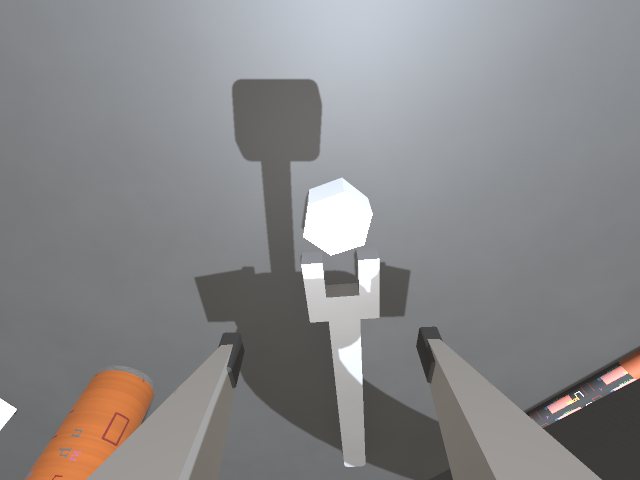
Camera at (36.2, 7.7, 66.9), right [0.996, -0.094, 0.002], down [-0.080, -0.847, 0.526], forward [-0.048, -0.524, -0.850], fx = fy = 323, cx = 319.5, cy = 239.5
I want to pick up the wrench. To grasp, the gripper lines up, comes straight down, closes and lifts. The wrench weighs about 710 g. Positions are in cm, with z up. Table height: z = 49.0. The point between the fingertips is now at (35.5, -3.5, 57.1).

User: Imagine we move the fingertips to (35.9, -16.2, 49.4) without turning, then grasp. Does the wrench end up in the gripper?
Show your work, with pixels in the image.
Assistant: Open fingertips: (297, 371) and (388, 368)
Their height above the table: 0.4 cm
Way in: clear.
The fingers overlap it by 0.9 cm from their tips.
Width at the pads: 2.2 cm
Once gripped, the pads press on it head-on.
Weight: about 710 g
Center of mass: (348, 374), 0.2 cm horizontally from the middle of where it's gripped
The pads can hold that.
Answer: Yes

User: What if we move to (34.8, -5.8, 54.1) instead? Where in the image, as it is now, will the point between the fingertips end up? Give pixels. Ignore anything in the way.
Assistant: (318, 325)

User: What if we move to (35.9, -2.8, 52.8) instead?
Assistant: (332, 268)

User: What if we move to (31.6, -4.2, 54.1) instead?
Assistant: (256, 309)

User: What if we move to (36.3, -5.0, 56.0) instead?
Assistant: (347, 341)

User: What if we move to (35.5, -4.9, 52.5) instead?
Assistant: (329, 294)

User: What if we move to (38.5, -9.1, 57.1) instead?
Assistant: (393, 408)

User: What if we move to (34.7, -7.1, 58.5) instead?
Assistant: (318, 418)

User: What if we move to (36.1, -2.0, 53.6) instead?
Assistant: (336, 264)
